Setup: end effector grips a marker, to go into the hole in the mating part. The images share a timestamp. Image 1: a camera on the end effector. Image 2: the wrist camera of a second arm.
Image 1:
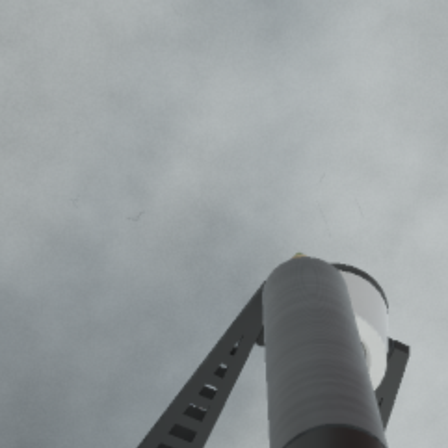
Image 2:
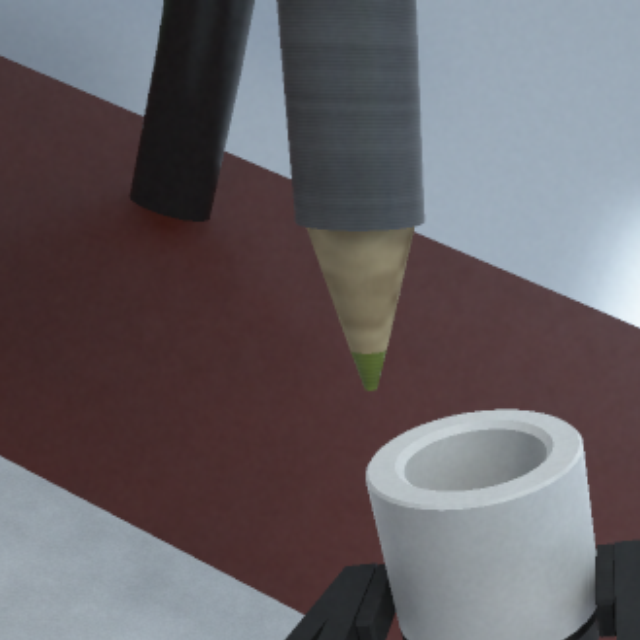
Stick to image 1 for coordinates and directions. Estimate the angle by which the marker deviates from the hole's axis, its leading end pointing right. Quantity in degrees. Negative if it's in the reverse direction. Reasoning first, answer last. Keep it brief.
Leading end at [299, 255]
50 mm back along its center line: [313, 352]
If it were straight, that would be at [271, 360]
The difference has a component of 40.2 px right
At about 5.62 px/mm, that's 40.2 / 5.62 = 7.2 mm
Its back end leans asin(7.2 / 50) = 8° that way, so its leading end points left
Final answer: -8
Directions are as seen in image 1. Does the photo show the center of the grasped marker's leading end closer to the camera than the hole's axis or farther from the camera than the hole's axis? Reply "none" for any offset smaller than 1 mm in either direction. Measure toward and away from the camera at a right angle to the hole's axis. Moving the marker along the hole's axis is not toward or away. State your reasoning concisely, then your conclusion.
Image 1: leading end at [299, 255], hole at [329, 359]
Image 2: leading end at [371, 388], hole at [474, 453]
Let g be the gap along the axis, d the offset away from image 1's camera, and s the offset to the right in image 1
s ≈ -11.5 mm
In image 1 it looks -22.2 mm out along the axis: 0.48 g + 0.88 d + 0.05 s = -22.2
In image 2 it looks 11.8 mm out along the axis: 0.91 g - 0.42 d + 0.03 s = 11.8
Solving: g = 1.6 mm, d = -25.4 mm
Final answer: Closer
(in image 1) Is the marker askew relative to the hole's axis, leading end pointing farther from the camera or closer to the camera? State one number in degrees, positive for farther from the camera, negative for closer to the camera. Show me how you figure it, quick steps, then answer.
If it were straight, the marker would be seen about 23° from end-on
It's seen about 20° from end-on
Its back end leans 23 - 20 = 3° closer to the camera, so its leading end points farther from the camera
Final answer: 3
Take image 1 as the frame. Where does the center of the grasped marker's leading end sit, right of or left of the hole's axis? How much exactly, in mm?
11.5 mm left
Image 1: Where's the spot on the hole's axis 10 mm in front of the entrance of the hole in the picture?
[325, 380]
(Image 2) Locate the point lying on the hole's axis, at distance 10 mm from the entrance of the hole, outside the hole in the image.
[461, 380]
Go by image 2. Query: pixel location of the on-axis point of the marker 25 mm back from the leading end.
[360, 214]
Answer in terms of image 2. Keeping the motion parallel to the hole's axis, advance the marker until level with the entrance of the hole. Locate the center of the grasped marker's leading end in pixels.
[373, 398]
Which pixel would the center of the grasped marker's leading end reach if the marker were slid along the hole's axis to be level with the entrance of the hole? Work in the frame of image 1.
[300, 253]
